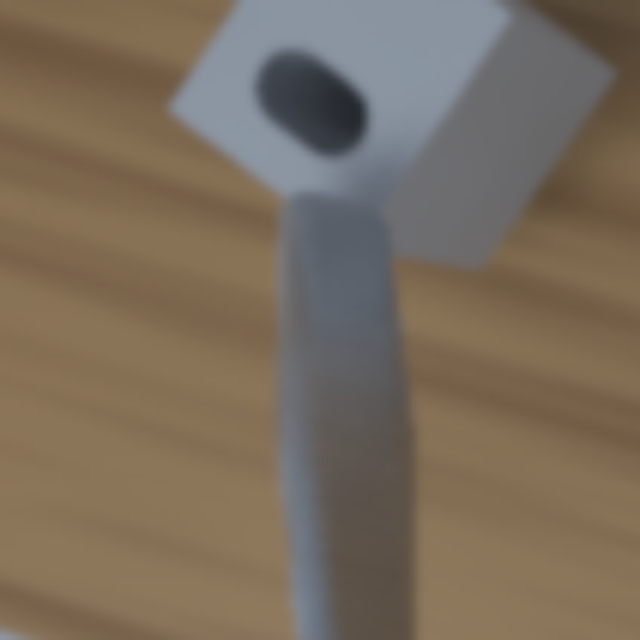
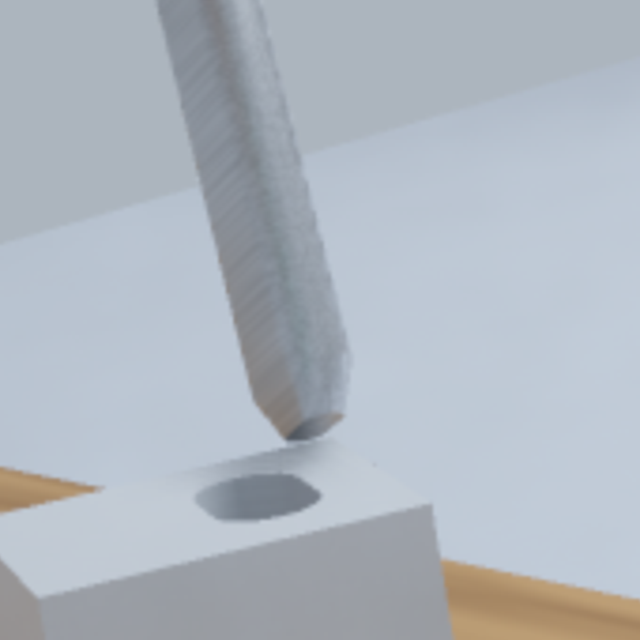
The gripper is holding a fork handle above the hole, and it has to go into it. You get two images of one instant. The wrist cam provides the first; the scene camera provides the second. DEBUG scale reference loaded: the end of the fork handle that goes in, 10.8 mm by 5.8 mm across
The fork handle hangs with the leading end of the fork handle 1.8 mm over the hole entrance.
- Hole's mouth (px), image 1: (311, 103)
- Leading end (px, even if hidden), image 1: (334, 215)
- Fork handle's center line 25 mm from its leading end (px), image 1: (338, 288)
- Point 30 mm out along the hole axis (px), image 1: (171, 57)
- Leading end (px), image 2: (314, 427)
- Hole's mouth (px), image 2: (256, 497)
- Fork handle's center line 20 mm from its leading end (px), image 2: (255, 191)
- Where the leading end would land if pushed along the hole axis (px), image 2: (317, 449)
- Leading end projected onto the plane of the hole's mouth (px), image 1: (341, 216)

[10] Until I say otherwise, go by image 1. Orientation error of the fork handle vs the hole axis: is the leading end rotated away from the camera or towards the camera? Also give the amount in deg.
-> 28 degrees away

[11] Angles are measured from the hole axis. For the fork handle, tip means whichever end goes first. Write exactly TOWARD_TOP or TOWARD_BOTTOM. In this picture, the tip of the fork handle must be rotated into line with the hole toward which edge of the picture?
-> TOWARD_BOTTOM

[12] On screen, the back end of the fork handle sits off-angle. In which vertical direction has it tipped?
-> Down

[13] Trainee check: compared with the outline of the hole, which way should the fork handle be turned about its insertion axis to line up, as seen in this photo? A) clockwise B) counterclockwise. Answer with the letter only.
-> A

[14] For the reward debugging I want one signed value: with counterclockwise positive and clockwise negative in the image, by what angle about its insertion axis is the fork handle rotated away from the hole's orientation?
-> 15°

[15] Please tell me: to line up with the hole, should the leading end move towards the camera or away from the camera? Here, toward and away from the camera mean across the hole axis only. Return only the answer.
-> Away

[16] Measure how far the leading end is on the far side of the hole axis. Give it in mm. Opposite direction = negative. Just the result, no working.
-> -6

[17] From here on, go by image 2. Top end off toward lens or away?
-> away
